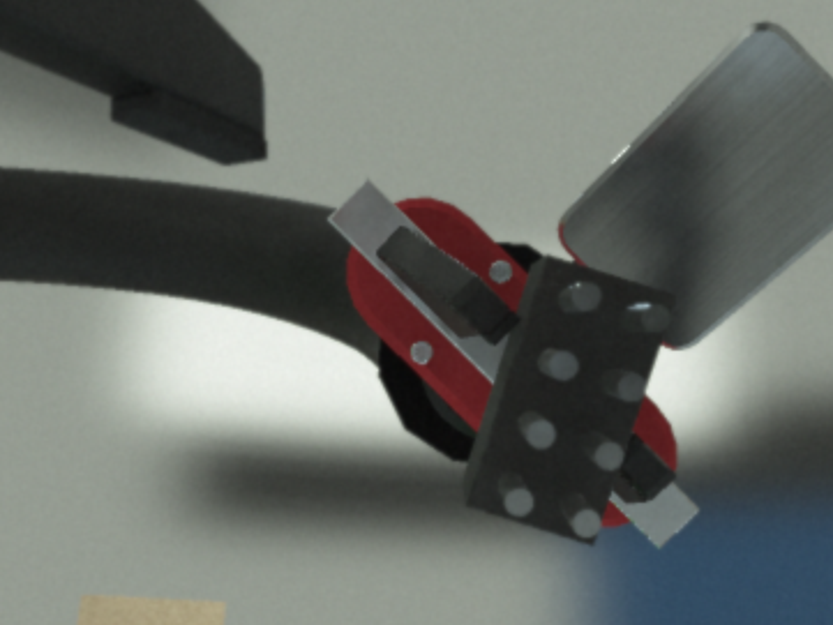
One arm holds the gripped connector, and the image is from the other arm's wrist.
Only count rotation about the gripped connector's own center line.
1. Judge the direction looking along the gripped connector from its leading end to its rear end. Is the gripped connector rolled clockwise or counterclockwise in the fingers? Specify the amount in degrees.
27° counterclockwise

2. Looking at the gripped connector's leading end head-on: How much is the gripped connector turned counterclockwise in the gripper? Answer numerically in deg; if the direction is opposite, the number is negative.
27

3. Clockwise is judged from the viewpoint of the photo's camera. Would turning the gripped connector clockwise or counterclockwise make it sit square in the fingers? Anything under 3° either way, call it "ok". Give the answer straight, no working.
Clockwise

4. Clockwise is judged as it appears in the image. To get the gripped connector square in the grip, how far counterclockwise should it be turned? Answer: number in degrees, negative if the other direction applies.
-27
